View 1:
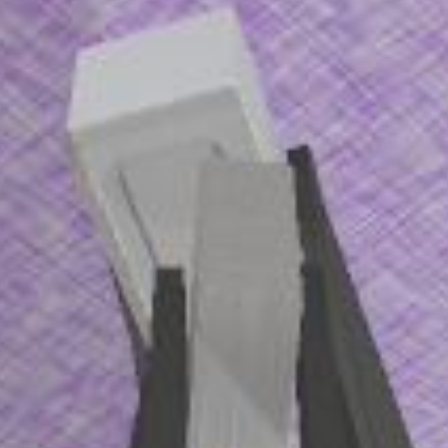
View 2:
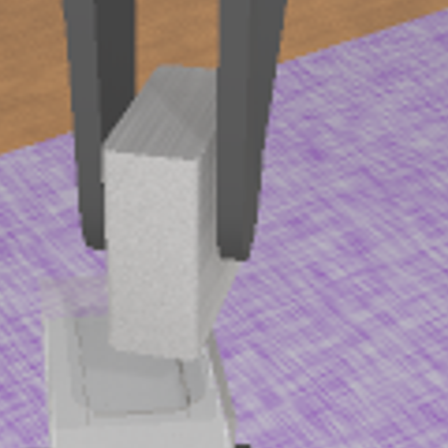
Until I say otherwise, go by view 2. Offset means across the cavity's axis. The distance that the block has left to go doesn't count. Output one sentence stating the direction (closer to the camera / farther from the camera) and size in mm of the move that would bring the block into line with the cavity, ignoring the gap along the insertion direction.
Move it 1.7 mm closer to the camera.
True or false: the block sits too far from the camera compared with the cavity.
True
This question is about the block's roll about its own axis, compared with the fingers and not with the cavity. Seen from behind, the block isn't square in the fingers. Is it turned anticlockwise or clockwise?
clockwise
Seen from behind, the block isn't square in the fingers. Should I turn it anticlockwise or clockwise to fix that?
anticlockwise
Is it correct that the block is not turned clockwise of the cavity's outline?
No
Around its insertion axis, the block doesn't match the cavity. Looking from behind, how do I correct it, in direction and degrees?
Counter-clockwise by 22°
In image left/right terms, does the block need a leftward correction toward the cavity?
Yes
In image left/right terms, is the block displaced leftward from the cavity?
No
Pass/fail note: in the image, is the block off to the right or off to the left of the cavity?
Off to the right
